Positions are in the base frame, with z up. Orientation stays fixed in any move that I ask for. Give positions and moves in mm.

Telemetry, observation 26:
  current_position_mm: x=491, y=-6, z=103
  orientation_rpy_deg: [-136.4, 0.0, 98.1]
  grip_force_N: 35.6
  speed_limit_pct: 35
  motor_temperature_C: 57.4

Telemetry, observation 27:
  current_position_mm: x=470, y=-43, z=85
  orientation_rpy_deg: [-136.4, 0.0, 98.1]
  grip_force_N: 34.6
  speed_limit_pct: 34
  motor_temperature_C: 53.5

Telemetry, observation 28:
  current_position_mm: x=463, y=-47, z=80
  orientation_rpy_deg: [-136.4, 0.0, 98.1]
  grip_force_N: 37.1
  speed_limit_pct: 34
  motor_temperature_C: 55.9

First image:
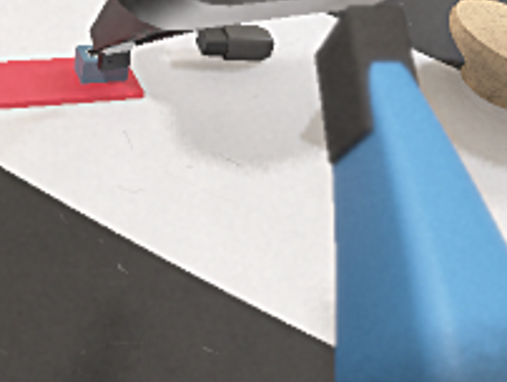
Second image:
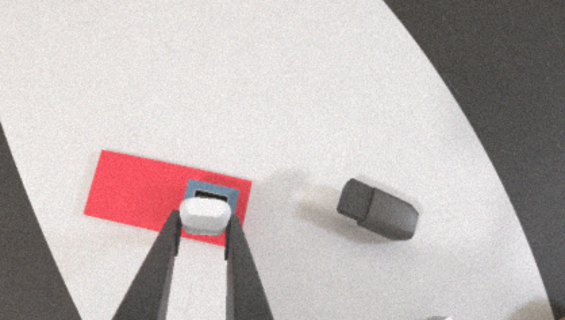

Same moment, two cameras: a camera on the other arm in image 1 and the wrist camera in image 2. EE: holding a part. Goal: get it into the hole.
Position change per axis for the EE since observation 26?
x=-28, y=-41, z=-23

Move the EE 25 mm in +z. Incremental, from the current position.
x=0, y=0, z=25

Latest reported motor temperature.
55.9 C
